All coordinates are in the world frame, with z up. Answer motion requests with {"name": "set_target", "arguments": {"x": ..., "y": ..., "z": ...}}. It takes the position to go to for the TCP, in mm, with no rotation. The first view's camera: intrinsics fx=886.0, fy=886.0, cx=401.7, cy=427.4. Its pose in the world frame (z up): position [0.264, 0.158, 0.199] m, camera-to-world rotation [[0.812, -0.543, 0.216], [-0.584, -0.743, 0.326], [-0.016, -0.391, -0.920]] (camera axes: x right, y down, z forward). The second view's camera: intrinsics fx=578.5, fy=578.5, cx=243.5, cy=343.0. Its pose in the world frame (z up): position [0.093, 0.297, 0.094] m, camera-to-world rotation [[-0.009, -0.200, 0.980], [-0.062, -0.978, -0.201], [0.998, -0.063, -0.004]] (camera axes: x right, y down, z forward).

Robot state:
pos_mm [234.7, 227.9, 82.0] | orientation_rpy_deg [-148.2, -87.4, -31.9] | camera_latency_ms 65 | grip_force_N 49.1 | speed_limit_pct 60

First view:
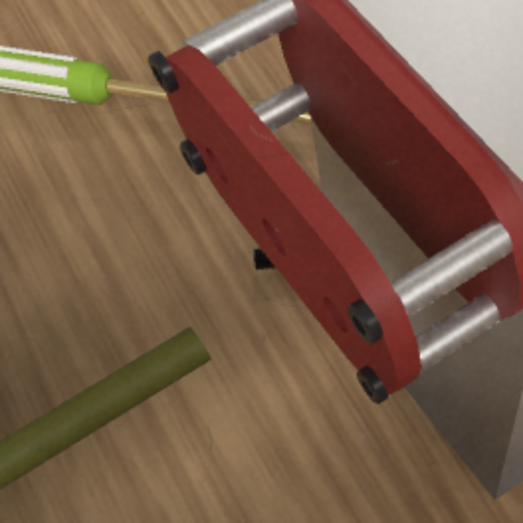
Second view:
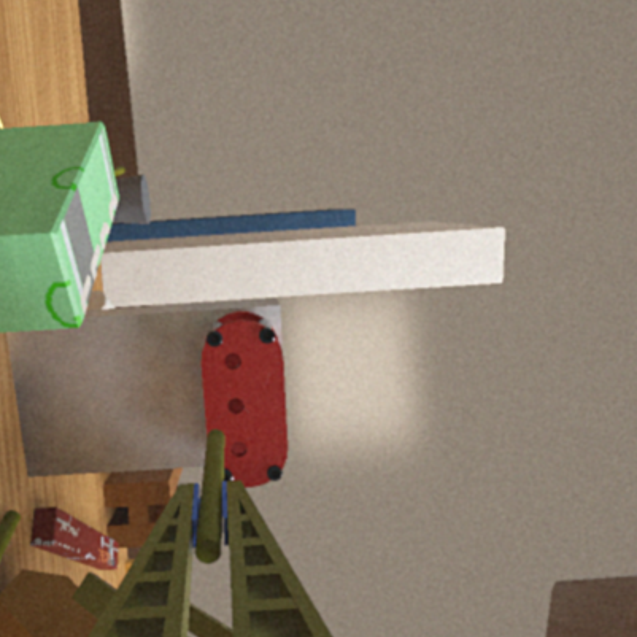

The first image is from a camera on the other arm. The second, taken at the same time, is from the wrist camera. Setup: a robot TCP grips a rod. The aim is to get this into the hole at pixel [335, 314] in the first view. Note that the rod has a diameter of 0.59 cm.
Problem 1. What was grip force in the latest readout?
49.1 N
